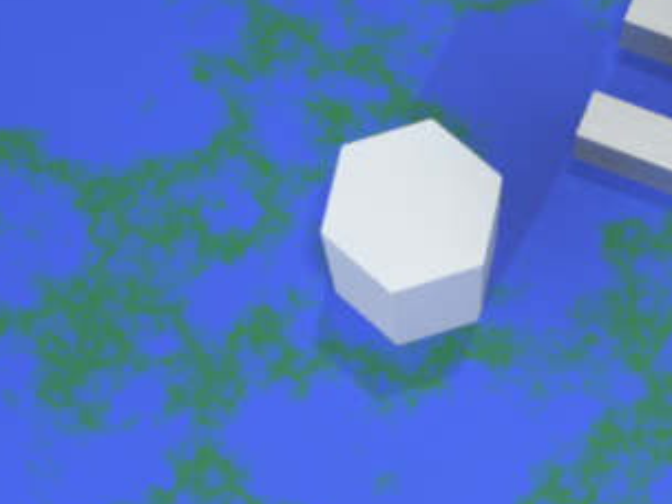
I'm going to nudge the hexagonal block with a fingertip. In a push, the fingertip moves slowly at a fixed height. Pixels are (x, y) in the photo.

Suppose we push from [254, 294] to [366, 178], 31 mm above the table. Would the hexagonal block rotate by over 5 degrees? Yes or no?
Yes
